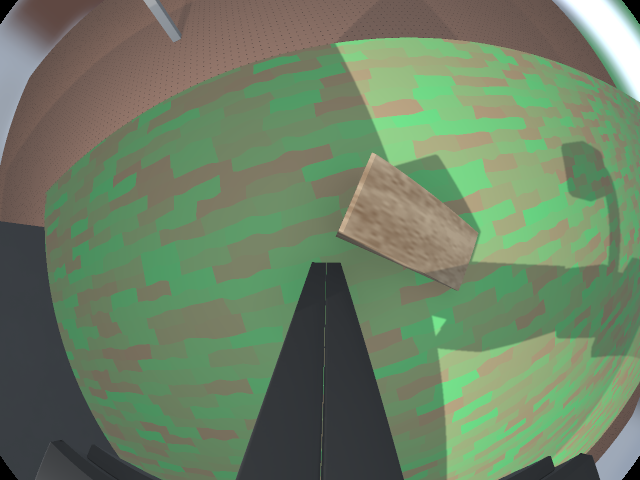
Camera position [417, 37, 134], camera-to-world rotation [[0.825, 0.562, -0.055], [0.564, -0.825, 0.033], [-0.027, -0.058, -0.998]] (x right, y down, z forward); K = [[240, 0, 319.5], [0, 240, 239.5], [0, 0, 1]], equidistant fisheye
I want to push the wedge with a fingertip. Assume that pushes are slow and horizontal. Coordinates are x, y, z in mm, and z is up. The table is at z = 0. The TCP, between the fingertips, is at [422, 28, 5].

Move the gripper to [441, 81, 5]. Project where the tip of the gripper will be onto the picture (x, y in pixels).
[406, 212]

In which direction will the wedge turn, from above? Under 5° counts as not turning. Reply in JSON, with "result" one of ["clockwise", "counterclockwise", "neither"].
{"result": "clockwise"}
